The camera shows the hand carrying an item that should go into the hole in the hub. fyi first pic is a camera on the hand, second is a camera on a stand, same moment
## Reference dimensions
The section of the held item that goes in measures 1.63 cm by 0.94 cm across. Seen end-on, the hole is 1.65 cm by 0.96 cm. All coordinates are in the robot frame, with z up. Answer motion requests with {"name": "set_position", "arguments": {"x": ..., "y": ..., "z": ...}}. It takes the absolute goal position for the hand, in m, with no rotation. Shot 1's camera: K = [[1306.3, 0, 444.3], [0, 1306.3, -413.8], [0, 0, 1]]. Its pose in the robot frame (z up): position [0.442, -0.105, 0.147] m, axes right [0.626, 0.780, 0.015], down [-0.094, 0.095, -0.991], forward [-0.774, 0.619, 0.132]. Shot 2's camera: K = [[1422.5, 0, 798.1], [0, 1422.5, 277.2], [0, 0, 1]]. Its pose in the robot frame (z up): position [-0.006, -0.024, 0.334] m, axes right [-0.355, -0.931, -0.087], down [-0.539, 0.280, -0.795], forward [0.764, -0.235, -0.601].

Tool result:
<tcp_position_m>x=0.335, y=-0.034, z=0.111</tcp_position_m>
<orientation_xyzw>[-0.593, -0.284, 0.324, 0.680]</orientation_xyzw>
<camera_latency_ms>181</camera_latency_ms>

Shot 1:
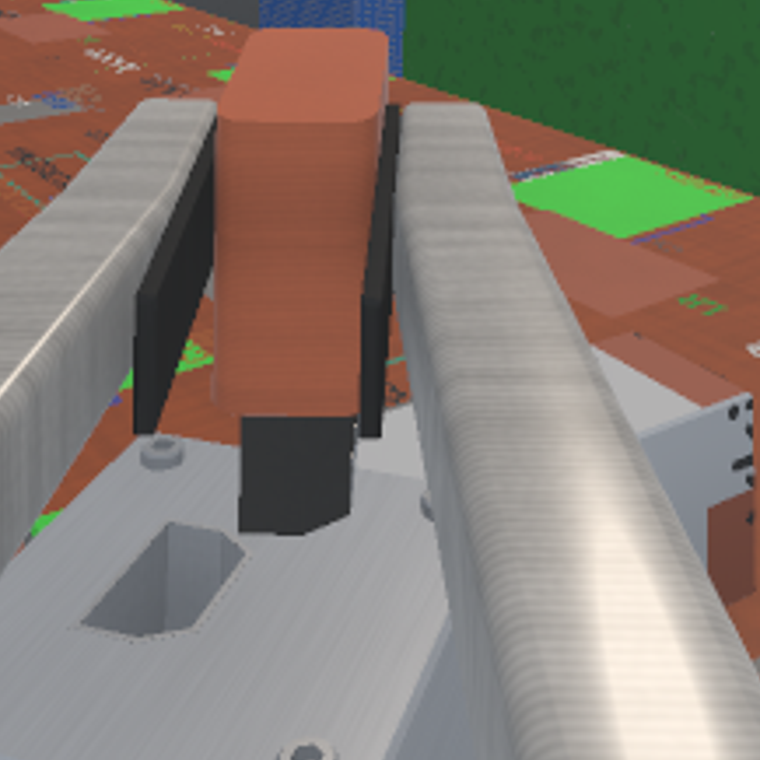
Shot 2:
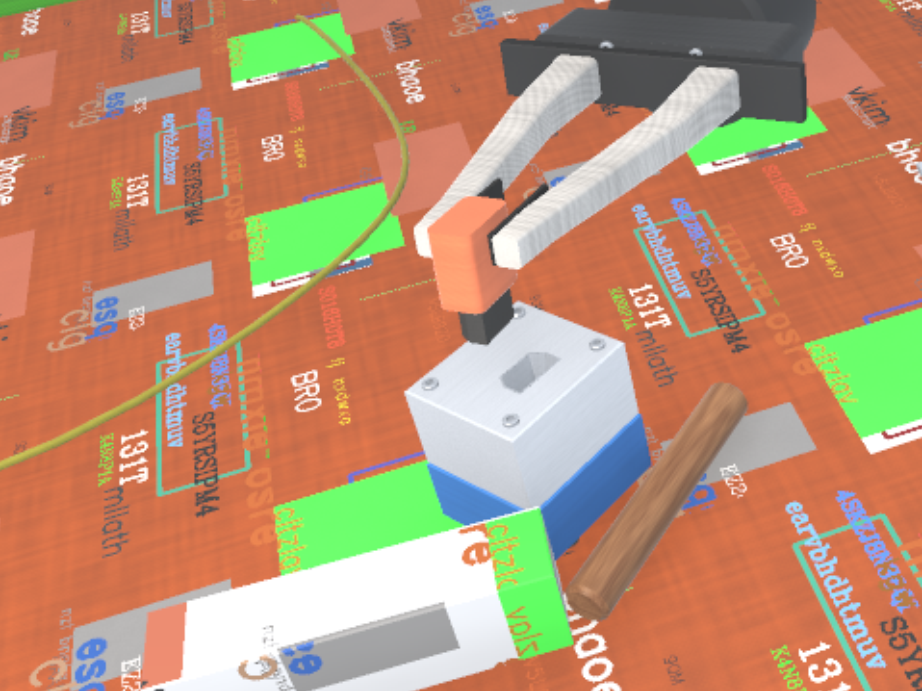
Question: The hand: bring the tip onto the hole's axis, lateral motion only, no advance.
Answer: {"name": "set_position", "arguments": {"x": 0.325, "y": -0.042, "z": 0.111}}
